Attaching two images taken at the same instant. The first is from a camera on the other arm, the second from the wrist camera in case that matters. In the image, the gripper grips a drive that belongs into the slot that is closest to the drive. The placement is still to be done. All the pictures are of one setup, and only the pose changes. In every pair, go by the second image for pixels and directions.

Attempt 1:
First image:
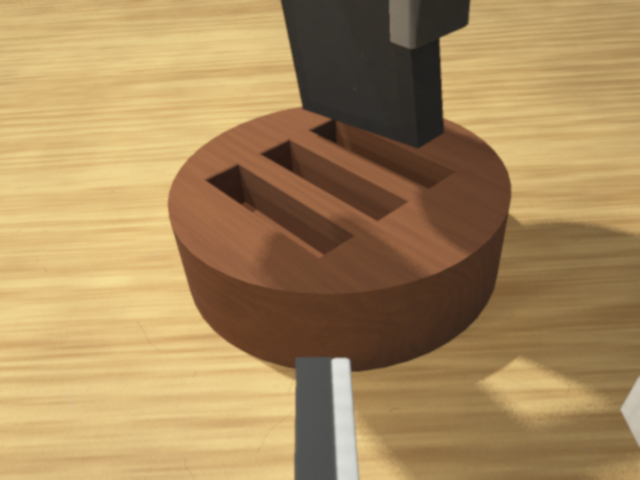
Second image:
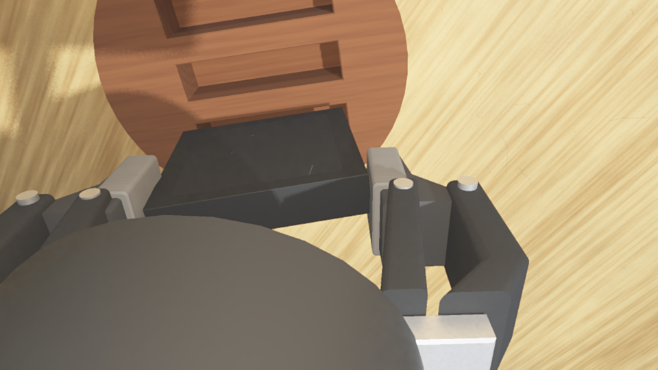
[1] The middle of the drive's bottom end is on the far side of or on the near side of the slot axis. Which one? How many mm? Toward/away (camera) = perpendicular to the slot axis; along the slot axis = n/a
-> 4.7 mm to the near side
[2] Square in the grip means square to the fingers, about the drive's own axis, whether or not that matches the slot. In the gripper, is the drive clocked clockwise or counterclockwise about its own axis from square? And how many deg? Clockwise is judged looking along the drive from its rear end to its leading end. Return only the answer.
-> 5 degrees counterclockwise
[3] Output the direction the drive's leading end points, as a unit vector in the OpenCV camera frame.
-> [-0.11, -0.47, 0.88]

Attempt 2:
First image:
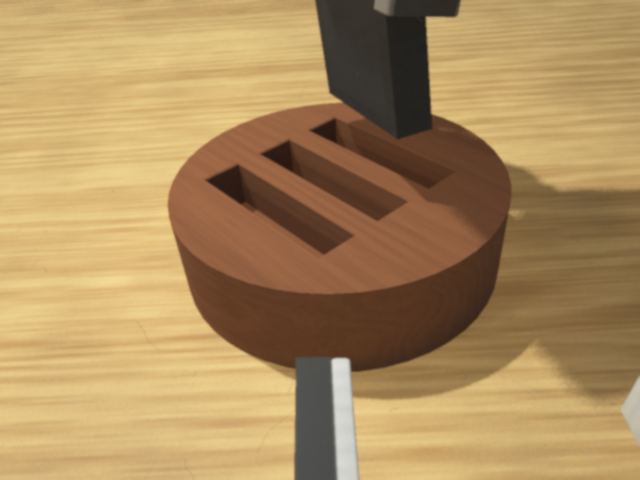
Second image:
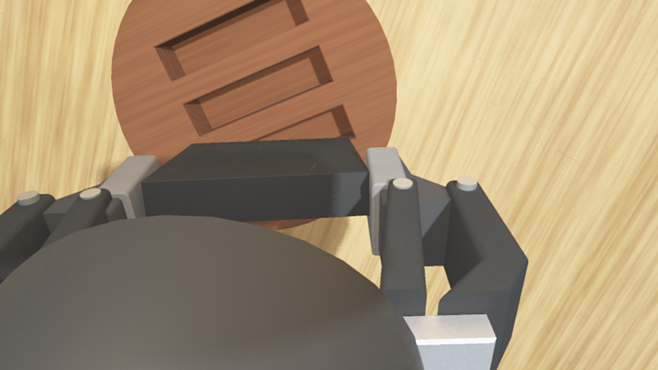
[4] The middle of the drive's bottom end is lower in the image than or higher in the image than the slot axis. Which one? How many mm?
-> 1.0 mm higher
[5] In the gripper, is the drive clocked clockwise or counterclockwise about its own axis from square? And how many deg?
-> 0 degrees
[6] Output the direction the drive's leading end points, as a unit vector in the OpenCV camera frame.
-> [-0.07, -0.26, 0.96]
